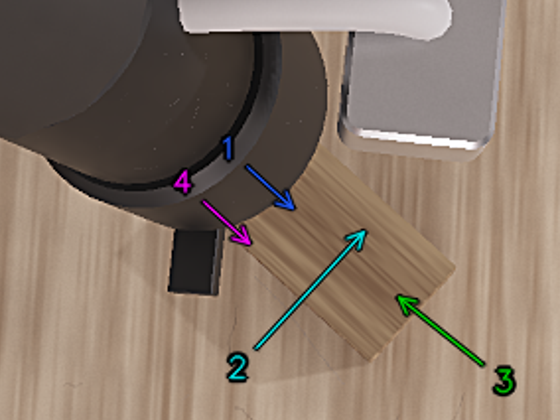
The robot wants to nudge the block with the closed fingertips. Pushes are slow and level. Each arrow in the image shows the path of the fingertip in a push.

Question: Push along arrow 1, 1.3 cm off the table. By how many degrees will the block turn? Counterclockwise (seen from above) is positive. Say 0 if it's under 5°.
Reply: 0
